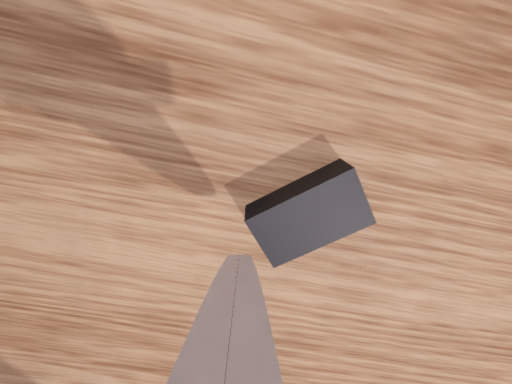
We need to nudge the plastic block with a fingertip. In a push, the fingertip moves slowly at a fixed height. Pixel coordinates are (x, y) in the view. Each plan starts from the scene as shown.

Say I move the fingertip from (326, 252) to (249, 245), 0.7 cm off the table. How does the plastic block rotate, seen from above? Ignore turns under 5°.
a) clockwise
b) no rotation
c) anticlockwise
a

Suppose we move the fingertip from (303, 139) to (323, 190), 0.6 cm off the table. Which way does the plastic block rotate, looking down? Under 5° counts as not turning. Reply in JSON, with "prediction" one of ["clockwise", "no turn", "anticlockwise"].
{"prediction": "clockwise"}

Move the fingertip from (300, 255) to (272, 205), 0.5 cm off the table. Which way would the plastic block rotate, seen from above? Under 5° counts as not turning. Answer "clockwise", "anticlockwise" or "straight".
clockwise

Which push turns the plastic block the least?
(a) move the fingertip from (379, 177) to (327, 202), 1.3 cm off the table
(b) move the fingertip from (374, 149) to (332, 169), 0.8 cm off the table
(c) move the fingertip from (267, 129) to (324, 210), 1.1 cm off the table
(a)

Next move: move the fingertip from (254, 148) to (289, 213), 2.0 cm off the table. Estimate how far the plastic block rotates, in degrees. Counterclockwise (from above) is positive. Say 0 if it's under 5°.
10

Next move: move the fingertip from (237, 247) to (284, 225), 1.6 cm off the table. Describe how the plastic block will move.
It slides along with almost no turn.

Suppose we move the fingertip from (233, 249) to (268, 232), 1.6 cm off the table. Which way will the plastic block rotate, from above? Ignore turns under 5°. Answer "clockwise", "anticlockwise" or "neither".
neither

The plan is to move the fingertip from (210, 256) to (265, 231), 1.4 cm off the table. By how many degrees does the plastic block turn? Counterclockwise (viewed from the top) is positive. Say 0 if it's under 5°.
0

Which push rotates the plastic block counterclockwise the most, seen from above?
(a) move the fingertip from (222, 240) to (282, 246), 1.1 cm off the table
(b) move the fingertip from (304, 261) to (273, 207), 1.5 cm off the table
(a)
